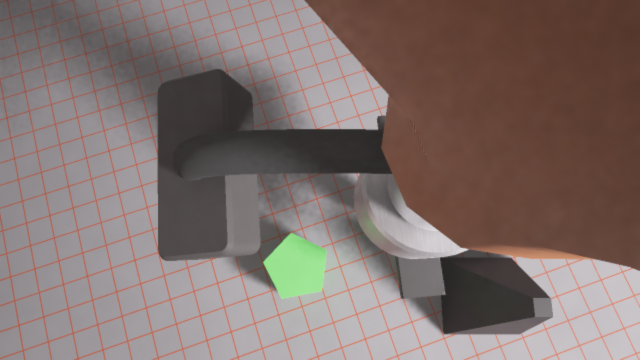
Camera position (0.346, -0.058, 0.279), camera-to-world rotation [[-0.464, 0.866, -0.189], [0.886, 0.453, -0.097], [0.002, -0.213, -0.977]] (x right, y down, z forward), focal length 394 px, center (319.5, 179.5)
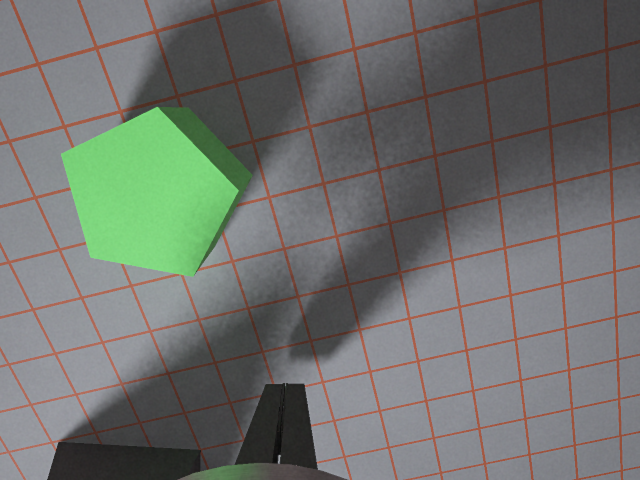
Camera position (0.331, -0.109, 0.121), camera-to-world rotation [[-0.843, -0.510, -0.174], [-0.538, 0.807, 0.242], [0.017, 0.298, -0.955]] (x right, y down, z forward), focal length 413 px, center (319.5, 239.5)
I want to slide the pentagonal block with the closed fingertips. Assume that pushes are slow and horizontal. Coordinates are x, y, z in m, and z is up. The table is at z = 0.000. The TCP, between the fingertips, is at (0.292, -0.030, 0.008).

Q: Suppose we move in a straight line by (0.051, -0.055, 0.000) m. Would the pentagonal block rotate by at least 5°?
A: Yes
